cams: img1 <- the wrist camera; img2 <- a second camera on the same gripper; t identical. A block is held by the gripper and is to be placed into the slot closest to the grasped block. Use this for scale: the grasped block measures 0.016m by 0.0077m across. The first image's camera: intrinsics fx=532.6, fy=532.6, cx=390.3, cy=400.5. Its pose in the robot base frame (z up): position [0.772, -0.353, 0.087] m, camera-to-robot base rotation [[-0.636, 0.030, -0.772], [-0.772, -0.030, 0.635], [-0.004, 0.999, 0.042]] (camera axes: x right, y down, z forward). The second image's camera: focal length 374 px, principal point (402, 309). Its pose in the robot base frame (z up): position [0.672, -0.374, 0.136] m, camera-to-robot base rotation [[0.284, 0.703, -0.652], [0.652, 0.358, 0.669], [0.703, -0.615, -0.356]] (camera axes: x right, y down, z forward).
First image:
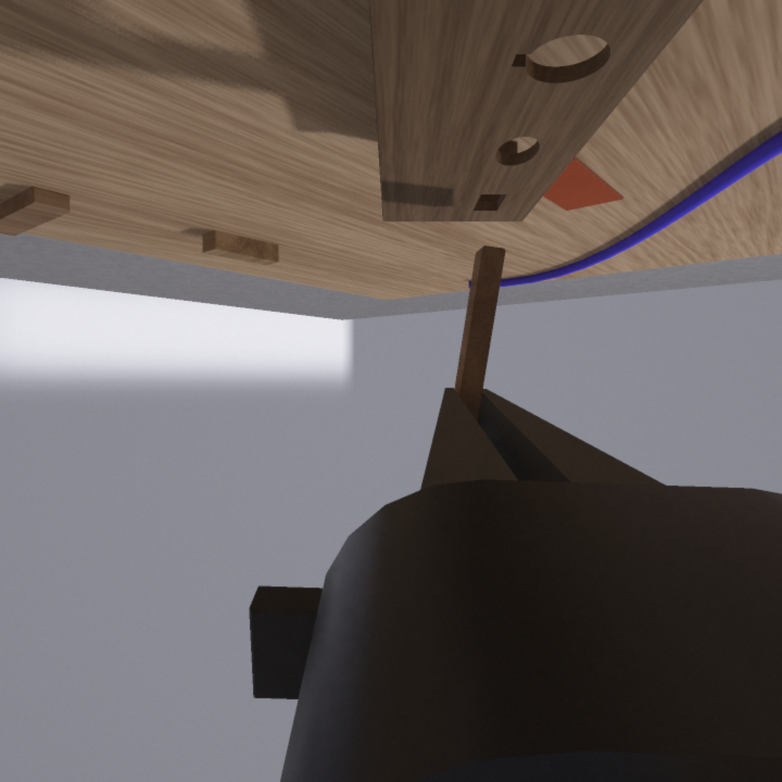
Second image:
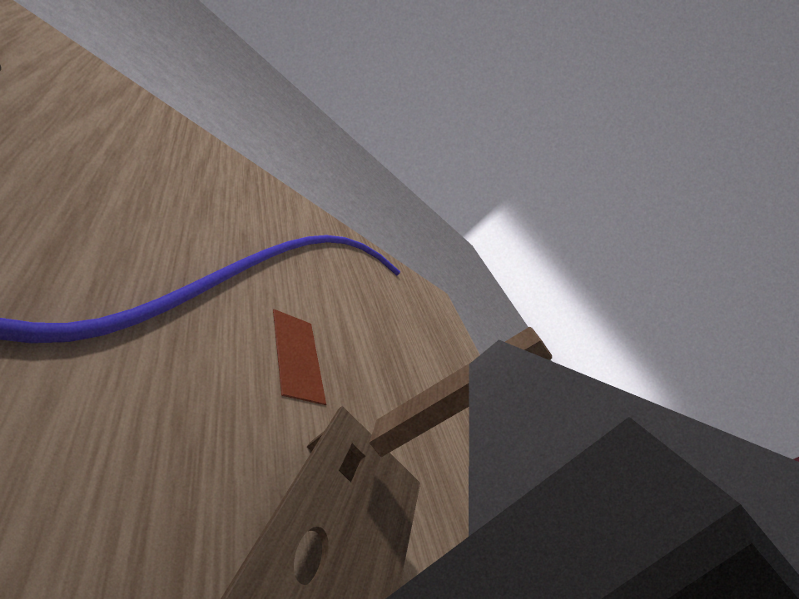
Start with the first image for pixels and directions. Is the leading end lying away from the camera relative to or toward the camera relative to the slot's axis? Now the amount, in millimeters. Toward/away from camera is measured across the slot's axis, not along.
Away, 3 mm
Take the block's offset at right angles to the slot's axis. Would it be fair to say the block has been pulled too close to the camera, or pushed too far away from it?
pushed
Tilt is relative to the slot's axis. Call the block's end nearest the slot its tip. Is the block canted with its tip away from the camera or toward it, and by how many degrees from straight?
Tip toward the camera, 5°
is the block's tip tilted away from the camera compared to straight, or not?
no
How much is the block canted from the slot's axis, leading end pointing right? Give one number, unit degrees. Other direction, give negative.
9
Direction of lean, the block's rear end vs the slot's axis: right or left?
Left
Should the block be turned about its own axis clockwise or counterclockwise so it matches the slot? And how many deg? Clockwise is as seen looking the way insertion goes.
0°
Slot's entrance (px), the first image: (489, 202)
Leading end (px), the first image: (490, 249)
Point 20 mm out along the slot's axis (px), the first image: (488, 262)
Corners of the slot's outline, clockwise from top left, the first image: (481, 194), (507, 194), (497, 210), (473, 210)
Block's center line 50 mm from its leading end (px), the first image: (467, 391)
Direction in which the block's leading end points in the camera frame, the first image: [0.13, -0.98, -0.16]
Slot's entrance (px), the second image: (352, 463)
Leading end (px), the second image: (377, 438)
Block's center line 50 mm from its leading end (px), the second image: (483, 375)
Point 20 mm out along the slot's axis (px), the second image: (386, 439)
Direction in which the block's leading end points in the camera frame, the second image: [-0.80, 0.55, 0.23]
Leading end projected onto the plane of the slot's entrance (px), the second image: (353, 455)
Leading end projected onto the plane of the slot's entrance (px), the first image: (490, 205)
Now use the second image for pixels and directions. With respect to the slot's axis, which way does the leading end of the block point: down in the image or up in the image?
Up
